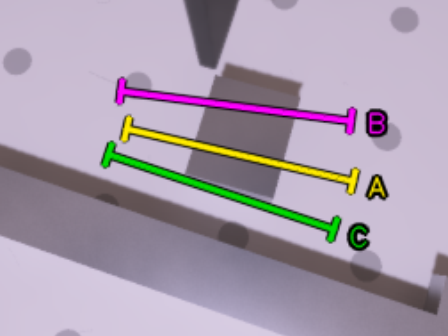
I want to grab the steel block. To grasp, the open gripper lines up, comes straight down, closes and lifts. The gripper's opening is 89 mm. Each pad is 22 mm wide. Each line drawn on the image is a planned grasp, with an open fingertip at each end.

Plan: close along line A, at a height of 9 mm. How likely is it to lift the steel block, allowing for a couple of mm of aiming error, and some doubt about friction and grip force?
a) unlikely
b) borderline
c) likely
c
